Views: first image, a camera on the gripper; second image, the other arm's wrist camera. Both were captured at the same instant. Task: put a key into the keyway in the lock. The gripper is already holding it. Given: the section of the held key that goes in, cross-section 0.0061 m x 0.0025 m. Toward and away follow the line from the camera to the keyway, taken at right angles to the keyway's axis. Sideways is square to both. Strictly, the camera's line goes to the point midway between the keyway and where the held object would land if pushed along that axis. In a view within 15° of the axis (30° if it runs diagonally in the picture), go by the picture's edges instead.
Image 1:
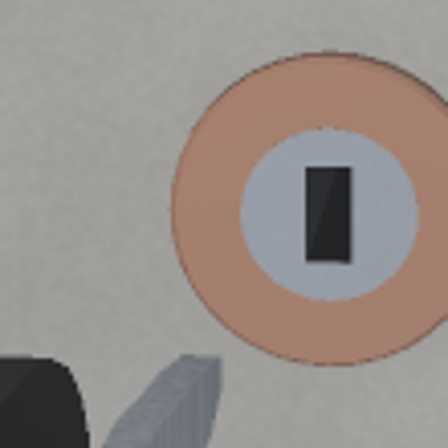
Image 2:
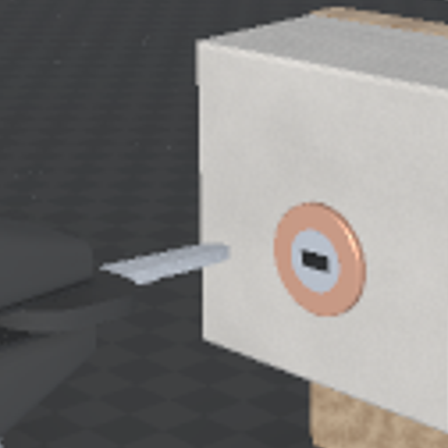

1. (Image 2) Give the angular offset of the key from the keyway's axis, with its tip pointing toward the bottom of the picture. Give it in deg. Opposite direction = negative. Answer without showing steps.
+4
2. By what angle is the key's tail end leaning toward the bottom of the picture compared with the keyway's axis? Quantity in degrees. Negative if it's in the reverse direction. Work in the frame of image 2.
-4
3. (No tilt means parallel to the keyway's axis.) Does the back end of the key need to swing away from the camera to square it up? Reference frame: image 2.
Yes
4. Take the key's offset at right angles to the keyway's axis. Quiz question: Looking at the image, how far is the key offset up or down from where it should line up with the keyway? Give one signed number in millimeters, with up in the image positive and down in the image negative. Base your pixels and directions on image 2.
+6.8 mm
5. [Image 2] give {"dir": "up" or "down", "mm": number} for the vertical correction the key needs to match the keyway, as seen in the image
{"dir": "down", "mm": 6.8}
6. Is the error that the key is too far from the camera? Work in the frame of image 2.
Yes
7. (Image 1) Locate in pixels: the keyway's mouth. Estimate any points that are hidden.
(329, 214)
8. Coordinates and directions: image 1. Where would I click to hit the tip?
(202, 370)
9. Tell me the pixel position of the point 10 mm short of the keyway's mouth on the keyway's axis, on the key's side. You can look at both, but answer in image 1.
(313, 262)
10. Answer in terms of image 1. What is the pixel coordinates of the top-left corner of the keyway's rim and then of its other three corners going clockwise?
(305, 165), (352, 166), (352, 263), (305, 262)
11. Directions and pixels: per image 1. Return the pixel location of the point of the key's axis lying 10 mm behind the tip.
(160, 431)
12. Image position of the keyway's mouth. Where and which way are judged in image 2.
(314, 261)
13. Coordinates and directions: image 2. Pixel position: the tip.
(225, 251)
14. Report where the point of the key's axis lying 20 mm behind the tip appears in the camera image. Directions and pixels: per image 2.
(144, 269)
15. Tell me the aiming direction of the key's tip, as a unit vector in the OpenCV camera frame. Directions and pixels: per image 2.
[0.79, -0.14, 0.60]
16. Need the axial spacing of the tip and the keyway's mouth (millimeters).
19.1 mm
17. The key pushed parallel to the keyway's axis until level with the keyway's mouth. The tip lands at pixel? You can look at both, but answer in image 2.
(300, 227)
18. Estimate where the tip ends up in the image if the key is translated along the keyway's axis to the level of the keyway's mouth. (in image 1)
(244, 266)
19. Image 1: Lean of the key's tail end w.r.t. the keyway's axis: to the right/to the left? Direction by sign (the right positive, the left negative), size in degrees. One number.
-5
